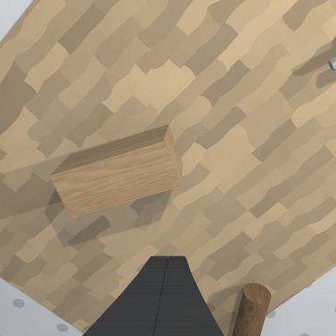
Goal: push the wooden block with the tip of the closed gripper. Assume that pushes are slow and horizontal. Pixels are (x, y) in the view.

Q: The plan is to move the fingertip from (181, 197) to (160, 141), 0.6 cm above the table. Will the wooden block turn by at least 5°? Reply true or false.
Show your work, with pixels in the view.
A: In the view, it goes mostly up.
The center of mass is at (121, 169). Projected to the push's height, it's at (126, 161).
The push's line passes right of the center of mass.
Pushing up, right of the center of mass, turns it counterclockwise.
Answer: true
